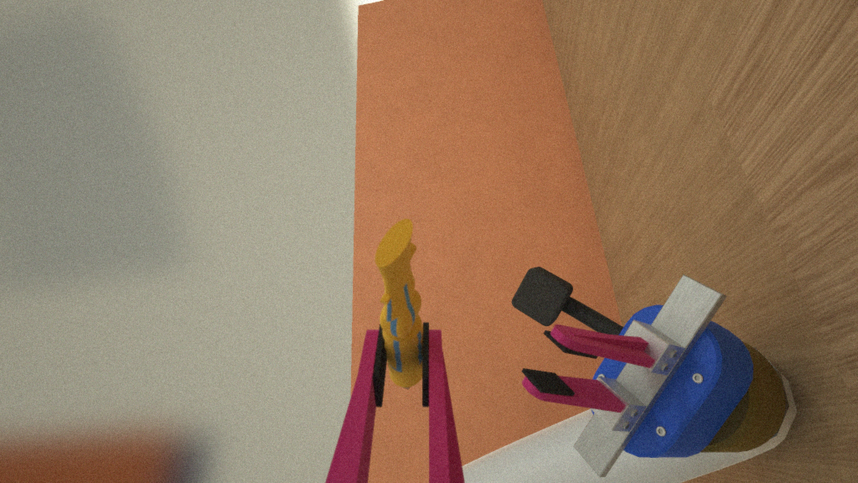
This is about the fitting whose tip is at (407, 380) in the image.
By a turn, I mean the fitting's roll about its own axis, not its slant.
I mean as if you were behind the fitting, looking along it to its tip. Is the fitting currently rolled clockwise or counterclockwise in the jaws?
Clockwise
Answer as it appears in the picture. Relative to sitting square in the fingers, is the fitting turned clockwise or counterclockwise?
Clockwise
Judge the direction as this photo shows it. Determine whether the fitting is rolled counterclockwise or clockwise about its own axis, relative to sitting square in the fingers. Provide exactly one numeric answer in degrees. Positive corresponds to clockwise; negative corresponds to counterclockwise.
22
